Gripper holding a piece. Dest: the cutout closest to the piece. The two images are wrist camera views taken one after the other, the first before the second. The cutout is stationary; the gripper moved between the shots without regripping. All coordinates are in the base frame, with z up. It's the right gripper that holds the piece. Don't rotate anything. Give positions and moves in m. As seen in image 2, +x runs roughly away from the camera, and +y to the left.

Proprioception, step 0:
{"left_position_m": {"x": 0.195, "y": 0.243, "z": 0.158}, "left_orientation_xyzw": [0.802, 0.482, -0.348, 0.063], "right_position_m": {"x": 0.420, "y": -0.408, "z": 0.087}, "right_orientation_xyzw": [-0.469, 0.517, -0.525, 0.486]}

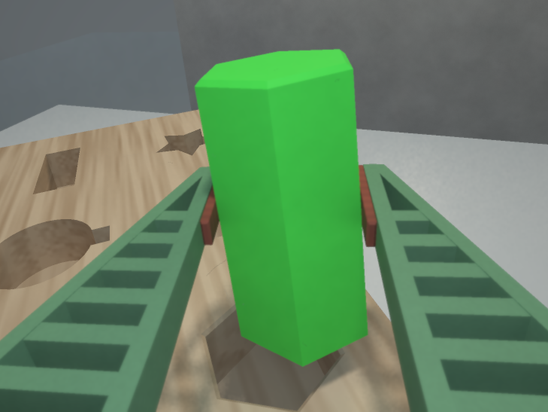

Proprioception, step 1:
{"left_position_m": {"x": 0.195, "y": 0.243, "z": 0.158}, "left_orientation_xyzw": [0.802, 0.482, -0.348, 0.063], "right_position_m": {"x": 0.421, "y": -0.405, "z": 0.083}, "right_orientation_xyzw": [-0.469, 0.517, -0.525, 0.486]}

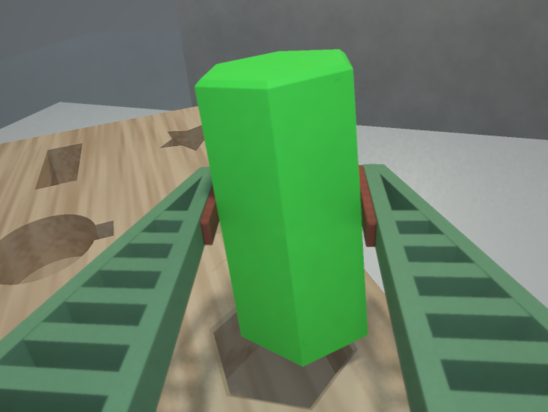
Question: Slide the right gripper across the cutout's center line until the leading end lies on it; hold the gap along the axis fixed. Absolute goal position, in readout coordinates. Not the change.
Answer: {"x": 0.416, "y": -0.398, "z": 0.083}
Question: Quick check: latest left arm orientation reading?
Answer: [0.802, 0.482, -0.348, 0.063]
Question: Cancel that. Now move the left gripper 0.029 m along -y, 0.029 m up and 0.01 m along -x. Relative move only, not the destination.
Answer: {"x": -0.010, "y": -0.029, "z": 0.029}
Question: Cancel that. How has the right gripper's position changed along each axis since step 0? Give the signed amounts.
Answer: {"x": 0.001, "y": 0.003, "z": -0.004}
